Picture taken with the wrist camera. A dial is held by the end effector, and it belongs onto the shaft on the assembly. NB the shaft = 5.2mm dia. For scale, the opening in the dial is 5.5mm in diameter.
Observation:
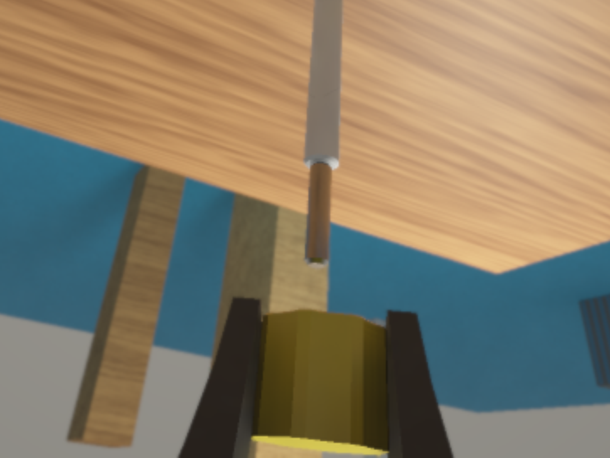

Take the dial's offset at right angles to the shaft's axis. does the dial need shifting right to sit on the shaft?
no

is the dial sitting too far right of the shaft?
yes

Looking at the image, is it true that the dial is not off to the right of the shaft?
No
